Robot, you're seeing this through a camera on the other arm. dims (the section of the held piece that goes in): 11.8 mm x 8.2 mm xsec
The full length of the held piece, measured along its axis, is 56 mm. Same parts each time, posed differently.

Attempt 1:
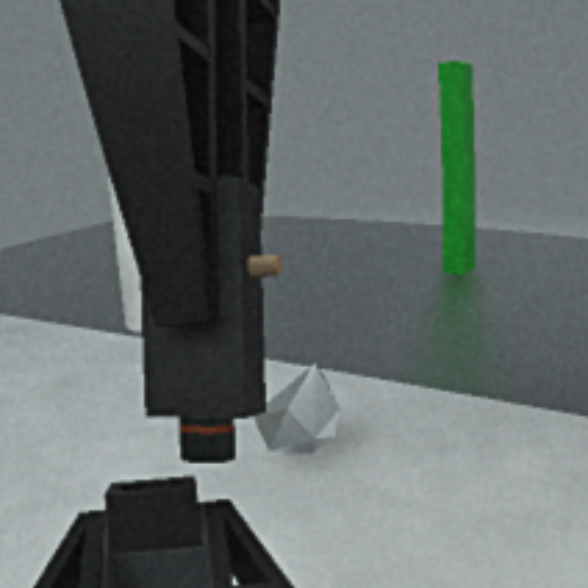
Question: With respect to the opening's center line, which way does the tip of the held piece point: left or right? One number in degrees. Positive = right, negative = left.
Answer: -3
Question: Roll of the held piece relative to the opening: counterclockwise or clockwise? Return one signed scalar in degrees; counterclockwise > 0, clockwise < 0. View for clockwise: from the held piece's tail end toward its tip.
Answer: -27

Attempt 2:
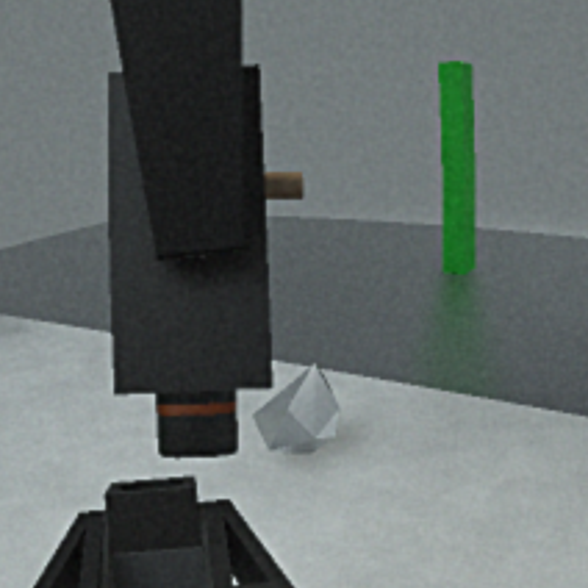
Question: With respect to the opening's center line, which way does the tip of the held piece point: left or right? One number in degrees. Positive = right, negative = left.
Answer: -2
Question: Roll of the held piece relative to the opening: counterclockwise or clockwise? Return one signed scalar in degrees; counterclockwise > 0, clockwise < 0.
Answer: -5

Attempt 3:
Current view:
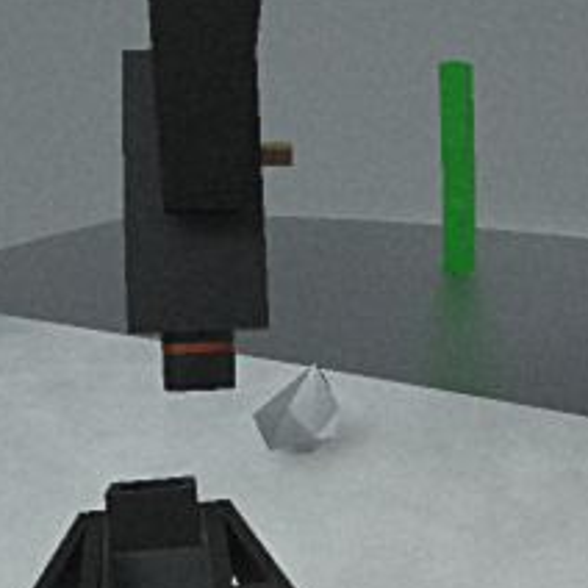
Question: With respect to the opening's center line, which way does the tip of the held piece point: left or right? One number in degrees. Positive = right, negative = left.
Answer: -2
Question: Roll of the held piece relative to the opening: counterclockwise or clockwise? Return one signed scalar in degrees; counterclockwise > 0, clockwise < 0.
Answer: 0

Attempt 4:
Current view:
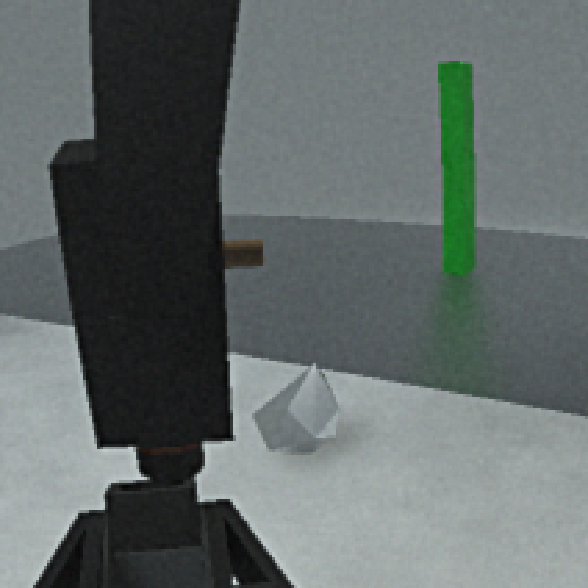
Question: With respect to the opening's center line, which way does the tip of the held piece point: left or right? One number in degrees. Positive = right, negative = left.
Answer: 2
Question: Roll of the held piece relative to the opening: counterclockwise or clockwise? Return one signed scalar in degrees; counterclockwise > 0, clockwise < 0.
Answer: -4

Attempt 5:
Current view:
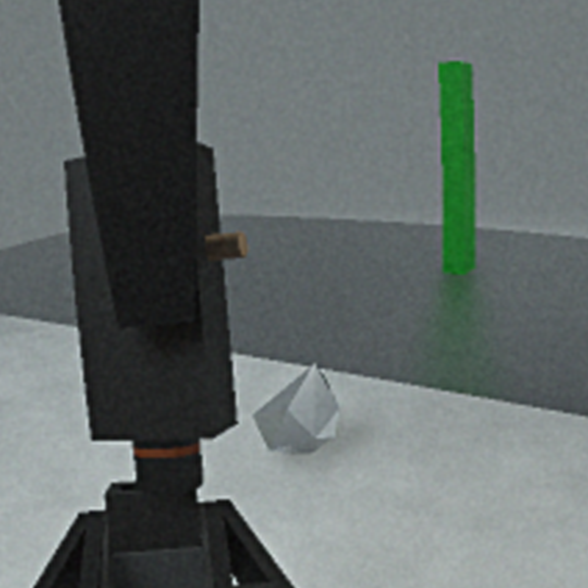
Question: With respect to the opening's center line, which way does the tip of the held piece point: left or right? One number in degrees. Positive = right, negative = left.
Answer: 1
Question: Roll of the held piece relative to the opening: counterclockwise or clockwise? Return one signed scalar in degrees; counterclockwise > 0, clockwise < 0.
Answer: -24
